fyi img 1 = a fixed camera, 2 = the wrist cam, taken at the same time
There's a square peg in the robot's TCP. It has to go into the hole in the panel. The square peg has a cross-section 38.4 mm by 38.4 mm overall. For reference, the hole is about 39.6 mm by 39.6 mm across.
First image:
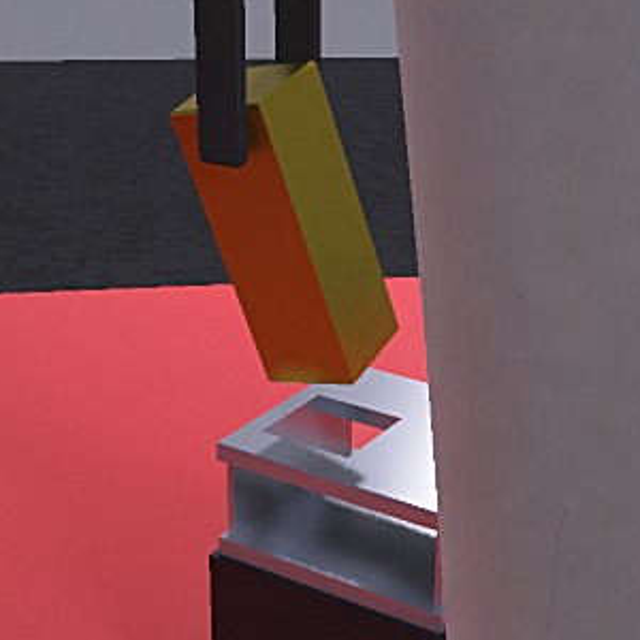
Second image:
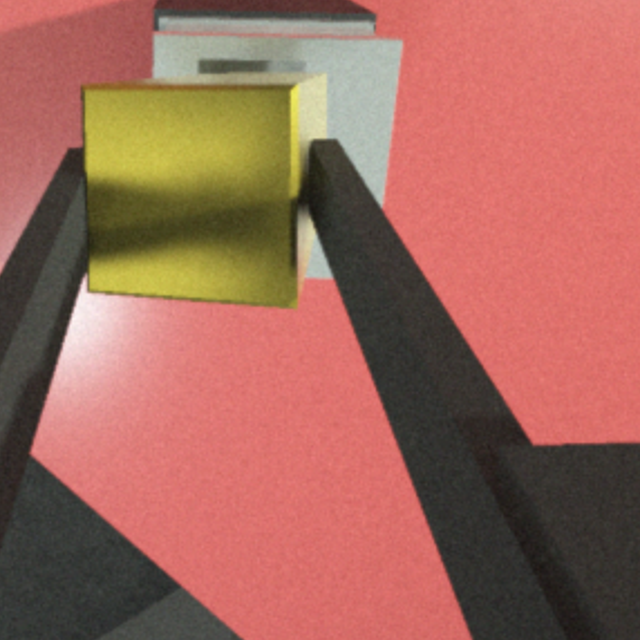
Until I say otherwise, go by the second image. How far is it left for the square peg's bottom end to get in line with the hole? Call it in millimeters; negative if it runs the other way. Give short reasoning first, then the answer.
Leading end at (268, 130), hole at (249, 112)
Gap along the axis ≈ 26.8 mm
Pushed straight in, it lands at (260, 108)
Its miss has a component of 11.7 px right
Scale that way ≈ 2.68 px/mm
Offset = 11.7 / 2.68 = 4.4 mm
So: 4.4

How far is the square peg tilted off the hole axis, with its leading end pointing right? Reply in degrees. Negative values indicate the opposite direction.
9

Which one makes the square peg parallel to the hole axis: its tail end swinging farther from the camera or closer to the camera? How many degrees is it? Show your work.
Leading end at (268, 130)
50 mm back along its center line: (244, 149)
If it were straight, that would be at (288, 187)
The difference has a component of 46.4 px closer to the camera
At about 3.52 px/mm, that's 46.4 / 3.52 = 13.2 mm
Its tail end leans asin(13.2 / 50) = 15° that way, so its leading end points farther from the camera
So: Farther, 15°

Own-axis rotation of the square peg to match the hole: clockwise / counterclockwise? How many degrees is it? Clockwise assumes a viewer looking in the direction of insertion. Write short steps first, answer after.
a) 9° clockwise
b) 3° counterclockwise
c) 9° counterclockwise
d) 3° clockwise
Across its leading end, its midline runs from (268, 183) to (268, 76)
Matched to the hole, that would run from (265, 182) to (271, 76)
So it's rolled about 3° counterclockwise
So: d
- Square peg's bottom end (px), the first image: (335, 357)
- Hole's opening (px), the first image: (332, 424)
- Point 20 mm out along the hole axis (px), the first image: (333, 378)
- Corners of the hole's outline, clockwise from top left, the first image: (261, 431), (318, 394), (402, 418), (347, 458)
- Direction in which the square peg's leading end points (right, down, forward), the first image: [0.26, 0.85, 0.45]
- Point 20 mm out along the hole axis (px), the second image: (254, 128)
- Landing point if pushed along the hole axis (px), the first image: (335, 420)
